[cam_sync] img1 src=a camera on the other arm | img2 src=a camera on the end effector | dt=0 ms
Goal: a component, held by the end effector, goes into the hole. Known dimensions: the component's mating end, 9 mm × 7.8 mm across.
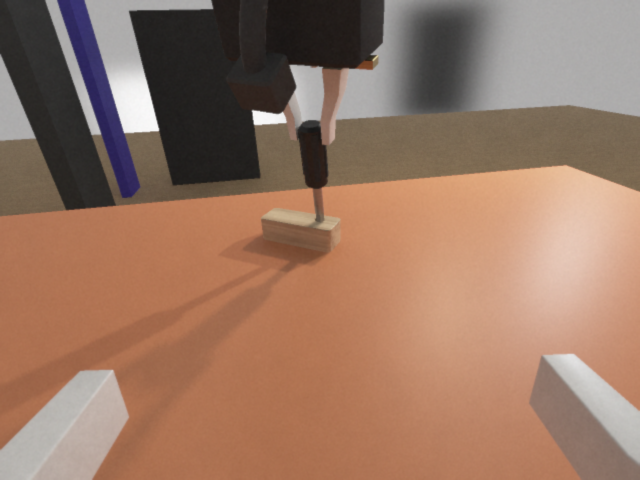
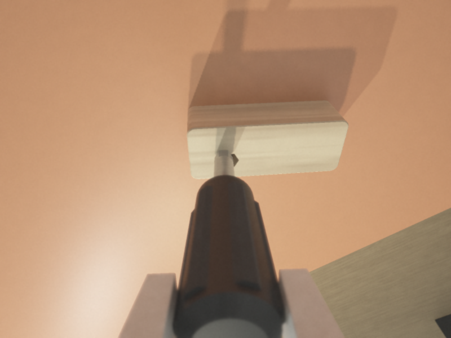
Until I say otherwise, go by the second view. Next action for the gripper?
Swing the component's tail end 2.1° right and 14.3° away from the camera, pivoting on its leading end. Shift the component 2.8 mm right and 3.5 mm away from the camera. Then slide it straight in.
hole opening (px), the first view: (318, 219)
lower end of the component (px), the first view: (320, 220)
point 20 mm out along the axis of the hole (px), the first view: (318, 200)
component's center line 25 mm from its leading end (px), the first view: (318, 199)
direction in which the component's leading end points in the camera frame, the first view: [0.07, 0.73, 0.68]
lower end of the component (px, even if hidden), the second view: (223, 157)
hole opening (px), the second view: (229, 160)
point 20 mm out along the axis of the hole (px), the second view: (234, 186)
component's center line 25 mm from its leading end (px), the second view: (224, 178)
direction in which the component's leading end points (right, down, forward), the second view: [-0.02, -0.38, 0.92]
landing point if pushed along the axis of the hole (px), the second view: (223, 156)
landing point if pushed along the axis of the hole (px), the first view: (320, 221)
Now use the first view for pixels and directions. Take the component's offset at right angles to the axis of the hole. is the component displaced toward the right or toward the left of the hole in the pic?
toward the right
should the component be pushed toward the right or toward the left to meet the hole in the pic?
toward the left
